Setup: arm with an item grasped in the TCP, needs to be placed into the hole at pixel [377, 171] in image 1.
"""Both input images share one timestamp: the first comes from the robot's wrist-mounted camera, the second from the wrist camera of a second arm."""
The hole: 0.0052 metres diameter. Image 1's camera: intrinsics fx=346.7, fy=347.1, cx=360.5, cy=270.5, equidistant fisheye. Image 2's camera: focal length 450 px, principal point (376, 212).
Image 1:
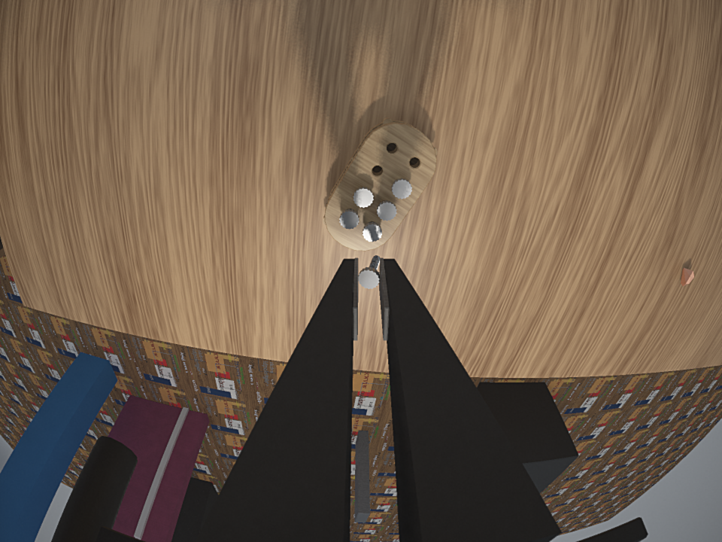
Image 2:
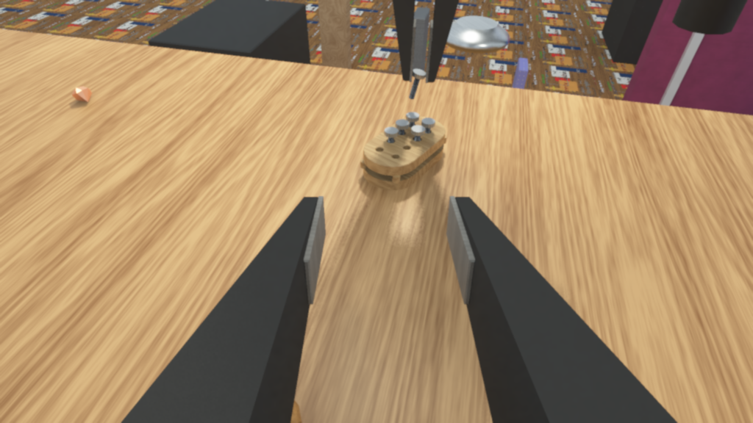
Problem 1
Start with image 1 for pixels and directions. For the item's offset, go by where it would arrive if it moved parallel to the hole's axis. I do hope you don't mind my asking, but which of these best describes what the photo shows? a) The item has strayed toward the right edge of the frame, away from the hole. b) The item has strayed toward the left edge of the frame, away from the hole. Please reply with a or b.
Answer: b
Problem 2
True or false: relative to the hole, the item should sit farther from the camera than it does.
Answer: False
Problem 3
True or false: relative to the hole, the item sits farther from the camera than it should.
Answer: True
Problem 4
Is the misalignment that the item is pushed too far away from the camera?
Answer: Yes
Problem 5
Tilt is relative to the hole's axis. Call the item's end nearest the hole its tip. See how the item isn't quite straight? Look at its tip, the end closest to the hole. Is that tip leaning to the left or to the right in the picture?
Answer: Right
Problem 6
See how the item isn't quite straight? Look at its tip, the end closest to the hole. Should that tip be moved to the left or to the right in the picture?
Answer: Left
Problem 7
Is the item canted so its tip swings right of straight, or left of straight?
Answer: Right
